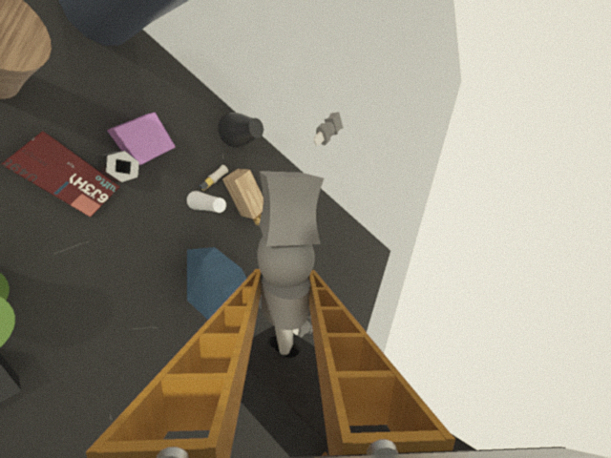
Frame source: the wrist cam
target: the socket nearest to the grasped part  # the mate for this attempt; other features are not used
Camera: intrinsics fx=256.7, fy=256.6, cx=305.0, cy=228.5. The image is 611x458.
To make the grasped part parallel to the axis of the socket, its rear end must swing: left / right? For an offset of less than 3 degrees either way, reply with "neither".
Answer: neither

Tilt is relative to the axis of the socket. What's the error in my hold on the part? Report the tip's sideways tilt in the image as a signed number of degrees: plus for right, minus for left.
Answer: -2°

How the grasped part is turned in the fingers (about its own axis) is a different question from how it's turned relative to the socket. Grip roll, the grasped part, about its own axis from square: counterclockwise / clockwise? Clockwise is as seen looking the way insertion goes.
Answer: counterclockwise

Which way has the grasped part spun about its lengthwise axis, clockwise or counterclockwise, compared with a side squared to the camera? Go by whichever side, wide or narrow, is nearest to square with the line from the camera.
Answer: counterclockwise

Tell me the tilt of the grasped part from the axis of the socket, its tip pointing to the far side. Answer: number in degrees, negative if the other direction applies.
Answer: 2

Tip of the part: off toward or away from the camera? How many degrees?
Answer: Away, 2°

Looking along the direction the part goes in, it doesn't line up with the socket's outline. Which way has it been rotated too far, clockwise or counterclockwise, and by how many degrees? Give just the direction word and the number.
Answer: clockwise 32

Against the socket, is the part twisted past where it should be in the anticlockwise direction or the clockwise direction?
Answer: clockwise

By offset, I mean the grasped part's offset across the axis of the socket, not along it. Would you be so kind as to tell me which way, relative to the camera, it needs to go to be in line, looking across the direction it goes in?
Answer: Away from the camera

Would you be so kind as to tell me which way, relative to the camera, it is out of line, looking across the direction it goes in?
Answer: Toward the camera

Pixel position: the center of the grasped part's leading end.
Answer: x=283, y=345

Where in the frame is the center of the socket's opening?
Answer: x=282, y=344

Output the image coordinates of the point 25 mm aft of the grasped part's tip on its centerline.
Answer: x=284, y=303

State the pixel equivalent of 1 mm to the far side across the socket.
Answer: 1.2

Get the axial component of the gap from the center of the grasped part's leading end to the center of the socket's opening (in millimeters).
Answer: 1.9 mm

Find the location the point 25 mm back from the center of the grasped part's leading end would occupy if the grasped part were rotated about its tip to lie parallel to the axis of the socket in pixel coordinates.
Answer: x=282, y=303

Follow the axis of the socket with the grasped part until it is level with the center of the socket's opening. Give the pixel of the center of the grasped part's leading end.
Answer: x=283, y=348
